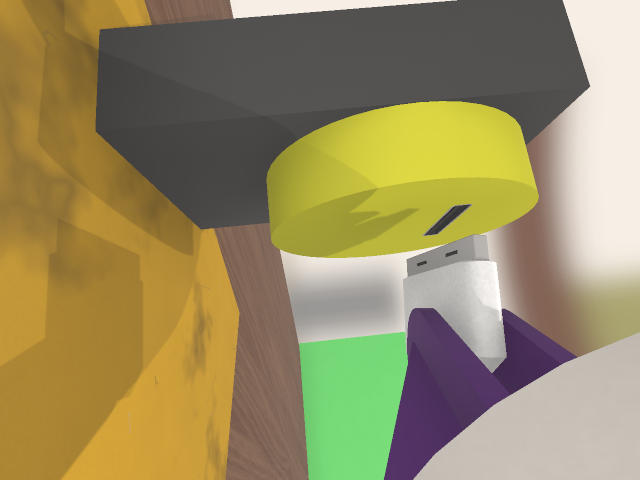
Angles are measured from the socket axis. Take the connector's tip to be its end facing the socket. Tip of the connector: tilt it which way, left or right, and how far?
6° to the left
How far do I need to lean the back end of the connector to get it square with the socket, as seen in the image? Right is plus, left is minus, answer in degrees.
6°
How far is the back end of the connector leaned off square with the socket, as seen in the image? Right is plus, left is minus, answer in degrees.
-6°
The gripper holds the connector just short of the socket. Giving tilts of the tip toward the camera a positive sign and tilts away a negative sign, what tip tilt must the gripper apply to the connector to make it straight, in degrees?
+2°
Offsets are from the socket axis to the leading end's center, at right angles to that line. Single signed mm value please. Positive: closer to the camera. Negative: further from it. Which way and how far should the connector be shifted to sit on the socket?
-18.1
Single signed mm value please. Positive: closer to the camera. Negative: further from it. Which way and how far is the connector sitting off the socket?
18.1
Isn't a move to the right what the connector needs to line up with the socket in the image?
Yes
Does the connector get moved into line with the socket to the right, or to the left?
right
